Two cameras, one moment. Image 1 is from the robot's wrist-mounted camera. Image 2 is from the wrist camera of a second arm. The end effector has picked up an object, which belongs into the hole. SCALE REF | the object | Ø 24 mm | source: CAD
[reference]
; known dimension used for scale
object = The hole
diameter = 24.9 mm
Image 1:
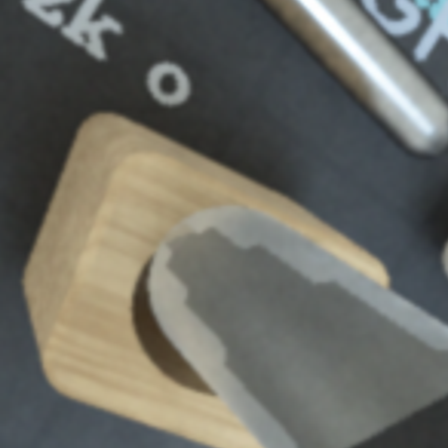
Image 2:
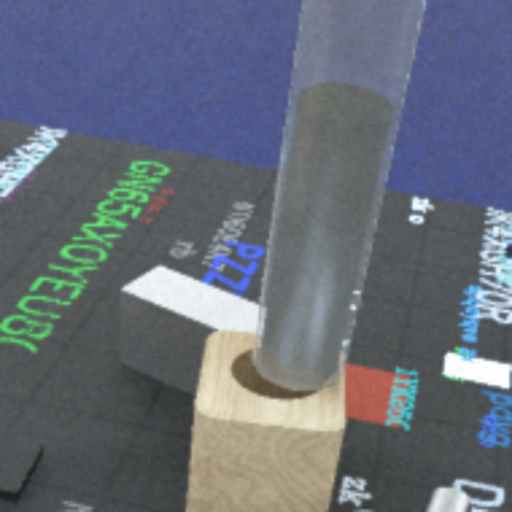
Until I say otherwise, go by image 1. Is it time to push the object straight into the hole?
Not yet. Tilt the object's tail end 4 degrees to the left, pivoting on its tip. Move the object 2.2 mm to the left and 4.2 mm toward the bottom of the picture. Then push it straight in.
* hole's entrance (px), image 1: [222, 315]
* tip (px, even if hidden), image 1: [235, 289]
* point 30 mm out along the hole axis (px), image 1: [263, 367]
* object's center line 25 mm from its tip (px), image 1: [284, 331]
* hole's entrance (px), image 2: [278, 372]
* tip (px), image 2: [297, 365]
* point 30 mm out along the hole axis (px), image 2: [293, 267]
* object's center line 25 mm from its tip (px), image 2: [313, 281]
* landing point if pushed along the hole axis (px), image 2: [296, 373]
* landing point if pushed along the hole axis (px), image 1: [232, 285]

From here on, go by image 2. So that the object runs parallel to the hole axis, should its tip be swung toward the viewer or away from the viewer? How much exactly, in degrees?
4 degrees toward

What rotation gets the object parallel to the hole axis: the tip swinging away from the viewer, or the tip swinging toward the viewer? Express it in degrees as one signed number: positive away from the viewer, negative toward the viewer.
-4
